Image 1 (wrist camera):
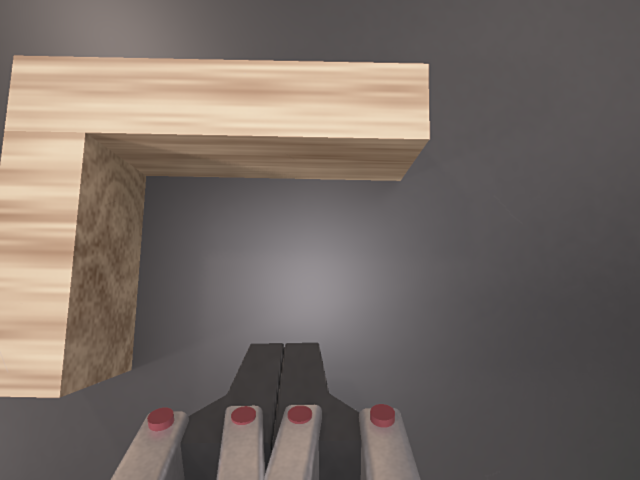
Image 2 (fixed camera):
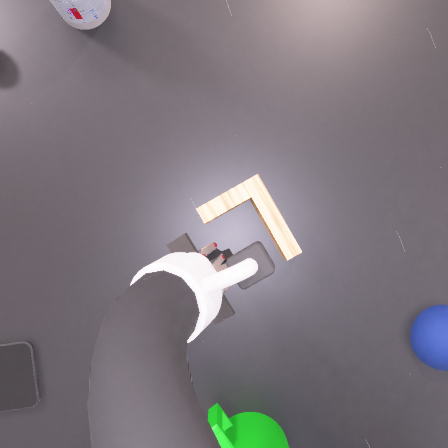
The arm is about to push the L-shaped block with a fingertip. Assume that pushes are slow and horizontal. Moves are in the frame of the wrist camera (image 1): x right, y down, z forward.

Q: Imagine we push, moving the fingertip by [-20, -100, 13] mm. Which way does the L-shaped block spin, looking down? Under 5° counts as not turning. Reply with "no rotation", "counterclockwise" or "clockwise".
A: counterclockwise
